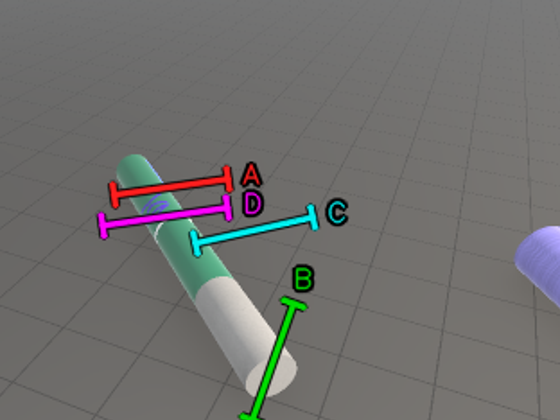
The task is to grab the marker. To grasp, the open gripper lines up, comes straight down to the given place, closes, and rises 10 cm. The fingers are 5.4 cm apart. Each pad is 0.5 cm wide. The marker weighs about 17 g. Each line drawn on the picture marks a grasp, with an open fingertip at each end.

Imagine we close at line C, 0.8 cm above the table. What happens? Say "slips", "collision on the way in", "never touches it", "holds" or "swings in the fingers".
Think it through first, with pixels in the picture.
Open fingertips: (195, 243) and (312, 217)
Way in: a finger hits the marker at (186, 231).
Answer: collision on the way in
